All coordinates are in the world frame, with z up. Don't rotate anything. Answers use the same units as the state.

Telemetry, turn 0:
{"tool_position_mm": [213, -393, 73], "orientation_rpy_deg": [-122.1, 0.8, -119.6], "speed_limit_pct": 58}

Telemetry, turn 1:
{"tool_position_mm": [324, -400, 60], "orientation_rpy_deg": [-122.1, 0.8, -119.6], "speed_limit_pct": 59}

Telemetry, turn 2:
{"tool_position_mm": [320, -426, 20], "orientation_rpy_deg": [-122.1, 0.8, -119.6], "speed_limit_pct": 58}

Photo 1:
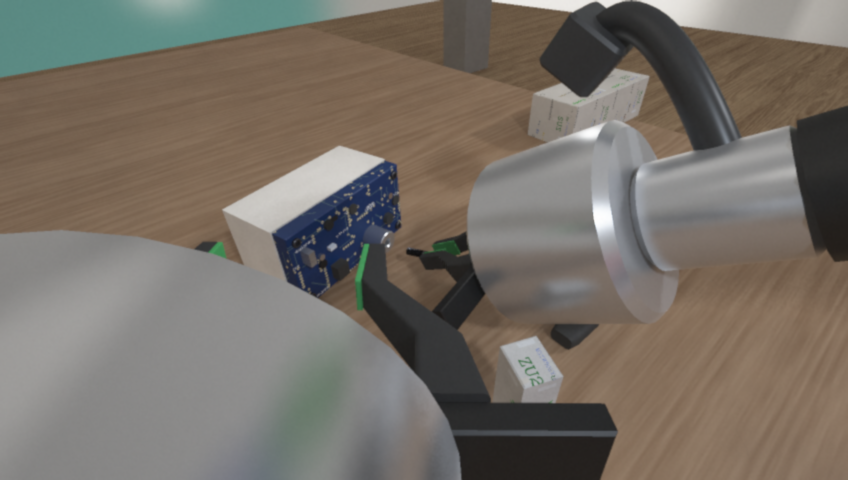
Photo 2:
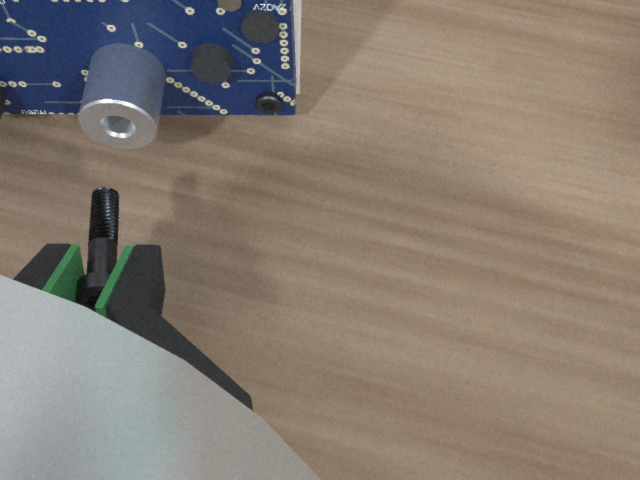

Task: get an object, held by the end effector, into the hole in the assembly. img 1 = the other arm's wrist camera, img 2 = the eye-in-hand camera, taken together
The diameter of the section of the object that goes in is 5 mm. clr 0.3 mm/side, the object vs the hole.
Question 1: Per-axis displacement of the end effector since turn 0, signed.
[107, -33, -53]

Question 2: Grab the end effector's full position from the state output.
[320, -426, 20]
